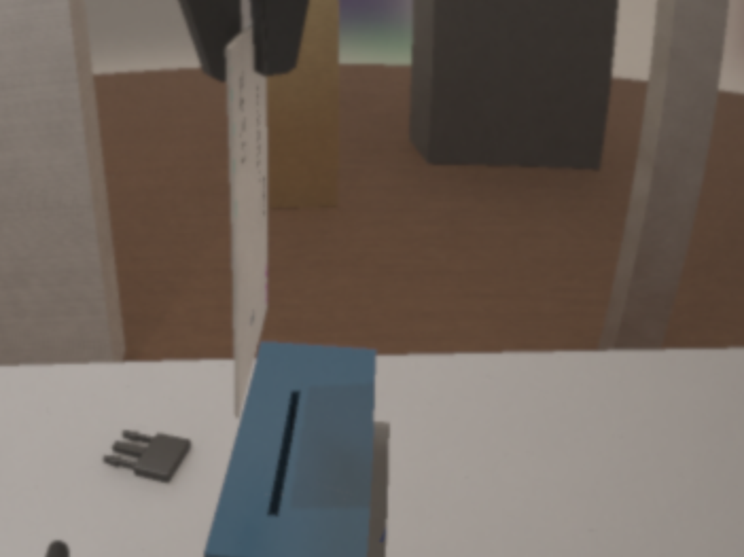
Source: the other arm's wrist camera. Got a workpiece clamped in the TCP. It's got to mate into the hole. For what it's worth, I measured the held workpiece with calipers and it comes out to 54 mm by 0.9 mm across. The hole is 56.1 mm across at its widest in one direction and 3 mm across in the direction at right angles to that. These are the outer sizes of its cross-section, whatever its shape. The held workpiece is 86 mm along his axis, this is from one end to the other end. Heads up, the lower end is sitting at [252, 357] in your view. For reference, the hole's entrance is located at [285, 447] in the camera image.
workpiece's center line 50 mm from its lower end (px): [251, 178]
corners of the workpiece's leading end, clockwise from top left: [263, 310], [266, 310], [239, 415], [235, 415]
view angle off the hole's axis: 50°
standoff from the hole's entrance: 29.6 mm
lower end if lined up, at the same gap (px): [287, 360]
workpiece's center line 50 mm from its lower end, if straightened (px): [248, 178]
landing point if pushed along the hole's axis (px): [253, 443]

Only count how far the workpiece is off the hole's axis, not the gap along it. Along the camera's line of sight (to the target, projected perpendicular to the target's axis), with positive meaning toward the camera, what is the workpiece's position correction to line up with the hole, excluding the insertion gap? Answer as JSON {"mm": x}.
{"mm": 1.5}

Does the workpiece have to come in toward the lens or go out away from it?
in

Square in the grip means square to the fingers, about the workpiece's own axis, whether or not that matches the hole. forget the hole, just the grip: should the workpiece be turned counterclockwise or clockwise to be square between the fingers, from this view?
counterclockwise

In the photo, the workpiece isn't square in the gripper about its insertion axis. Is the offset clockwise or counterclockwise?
Clockwise
